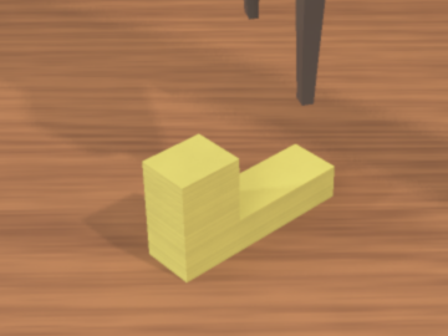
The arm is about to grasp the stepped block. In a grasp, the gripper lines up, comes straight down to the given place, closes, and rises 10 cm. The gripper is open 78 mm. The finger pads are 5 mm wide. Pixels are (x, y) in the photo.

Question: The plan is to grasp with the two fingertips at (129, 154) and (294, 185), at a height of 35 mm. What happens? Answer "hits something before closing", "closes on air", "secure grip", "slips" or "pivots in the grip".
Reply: slips
